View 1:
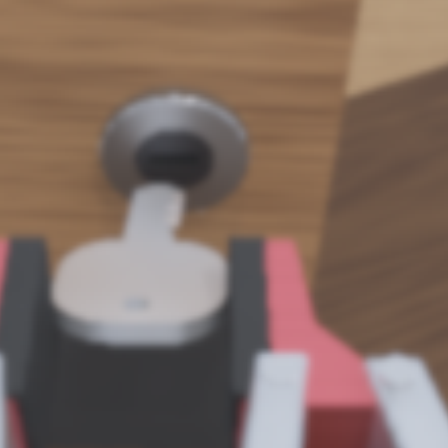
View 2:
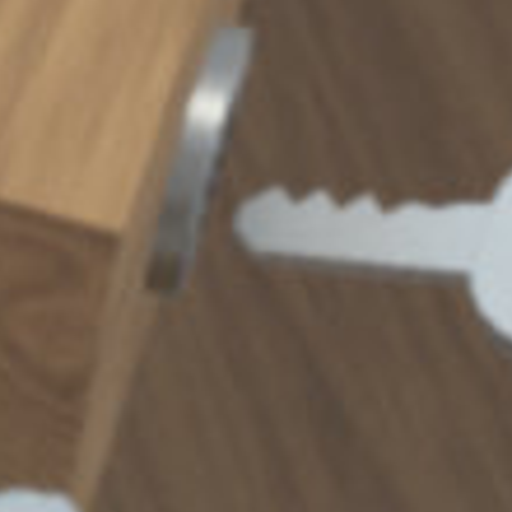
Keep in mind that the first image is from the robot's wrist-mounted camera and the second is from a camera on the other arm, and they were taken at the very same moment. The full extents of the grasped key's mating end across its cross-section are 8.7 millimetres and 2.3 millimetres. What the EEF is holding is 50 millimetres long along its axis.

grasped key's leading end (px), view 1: [160, 191]
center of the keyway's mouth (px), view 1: [174, 160]
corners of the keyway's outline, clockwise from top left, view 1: [149, 152], [200, 154], [199, 167], [149, 165]
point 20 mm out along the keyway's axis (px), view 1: [172, 237]
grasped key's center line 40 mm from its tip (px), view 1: [139, 298]
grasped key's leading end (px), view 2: [239, 222]
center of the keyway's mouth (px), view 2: [217, 166]
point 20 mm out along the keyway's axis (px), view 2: [419, 219]
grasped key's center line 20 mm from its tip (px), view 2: [444, 242]
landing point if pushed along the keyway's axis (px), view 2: [204, 212]
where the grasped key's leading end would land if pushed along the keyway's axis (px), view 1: [161, 177]
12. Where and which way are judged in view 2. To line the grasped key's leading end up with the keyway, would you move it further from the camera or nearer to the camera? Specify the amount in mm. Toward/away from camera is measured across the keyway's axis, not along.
nearer, 2 mm
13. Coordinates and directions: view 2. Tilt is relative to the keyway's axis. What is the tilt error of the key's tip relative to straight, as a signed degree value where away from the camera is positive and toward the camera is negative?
+16°
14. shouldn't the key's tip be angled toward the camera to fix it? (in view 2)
yes
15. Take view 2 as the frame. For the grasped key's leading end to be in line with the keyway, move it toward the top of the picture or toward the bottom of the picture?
up
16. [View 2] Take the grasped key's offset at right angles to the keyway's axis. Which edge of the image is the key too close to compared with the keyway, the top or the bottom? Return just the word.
bottom
